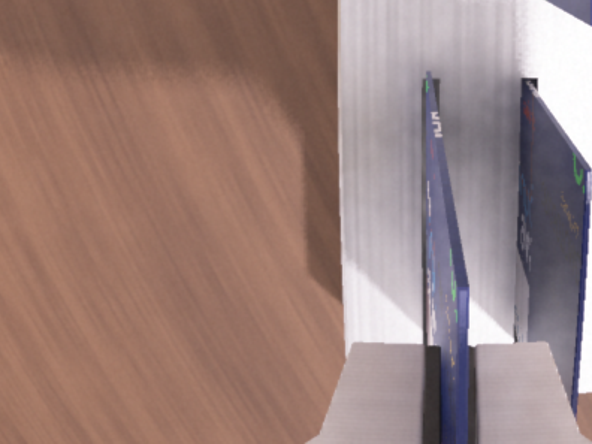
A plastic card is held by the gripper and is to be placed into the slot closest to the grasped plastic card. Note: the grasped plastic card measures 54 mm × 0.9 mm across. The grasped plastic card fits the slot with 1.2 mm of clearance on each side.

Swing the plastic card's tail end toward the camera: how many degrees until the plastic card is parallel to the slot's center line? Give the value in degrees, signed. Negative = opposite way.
+0.1
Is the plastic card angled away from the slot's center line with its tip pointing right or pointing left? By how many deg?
1.3° left
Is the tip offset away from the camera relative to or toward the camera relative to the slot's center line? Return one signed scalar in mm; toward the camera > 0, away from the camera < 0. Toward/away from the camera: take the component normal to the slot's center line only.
+2.6
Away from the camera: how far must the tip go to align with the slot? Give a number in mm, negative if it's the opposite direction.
+2.6
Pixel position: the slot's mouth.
(430, 224)
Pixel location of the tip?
(428, 211)
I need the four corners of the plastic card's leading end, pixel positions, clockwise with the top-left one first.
(425, 78), (430, 78), (431, 329), (427, 330)
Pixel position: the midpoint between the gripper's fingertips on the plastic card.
(449, 376)
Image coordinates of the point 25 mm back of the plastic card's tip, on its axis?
(433, 268)
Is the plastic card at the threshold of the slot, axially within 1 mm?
Yes
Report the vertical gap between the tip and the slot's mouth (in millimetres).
0.2
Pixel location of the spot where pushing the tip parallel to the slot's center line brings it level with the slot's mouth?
(428, 211)
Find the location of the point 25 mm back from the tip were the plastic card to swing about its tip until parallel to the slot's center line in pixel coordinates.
(429, 268)
